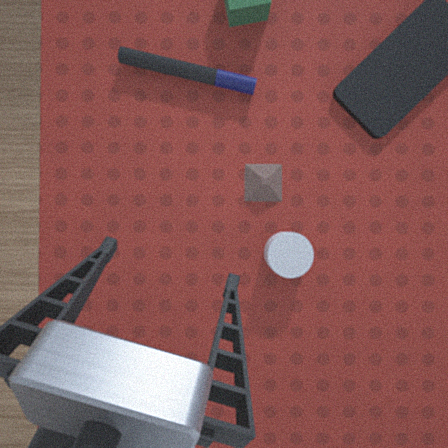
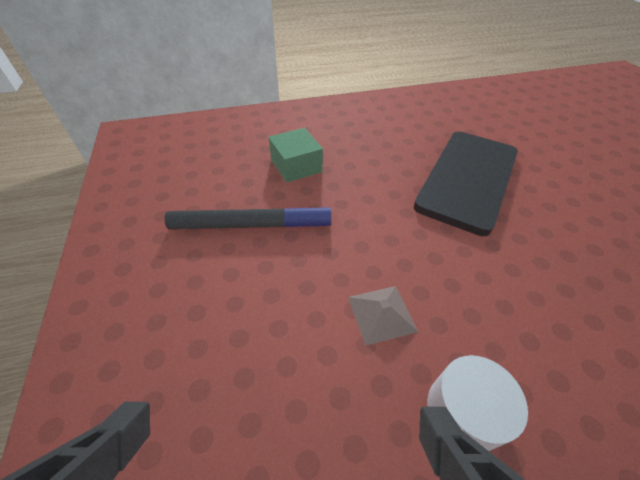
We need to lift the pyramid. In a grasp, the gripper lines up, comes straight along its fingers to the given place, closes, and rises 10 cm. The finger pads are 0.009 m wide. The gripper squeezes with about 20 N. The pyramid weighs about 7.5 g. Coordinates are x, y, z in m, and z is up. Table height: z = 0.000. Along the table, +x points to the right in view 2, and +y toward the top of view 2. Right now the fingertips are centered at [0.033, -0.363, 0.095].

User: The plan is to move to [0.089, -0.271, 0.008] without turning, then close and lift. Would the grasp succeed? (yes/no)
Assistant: no

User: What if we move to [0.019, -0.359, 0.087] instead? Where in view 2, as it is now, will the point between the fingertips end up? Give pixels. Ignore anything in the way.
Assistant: [244, 414]

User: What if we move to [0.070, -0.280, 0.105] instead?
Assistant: [374, 217]

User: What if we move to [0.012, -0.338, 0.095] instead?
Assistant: [231, 346]
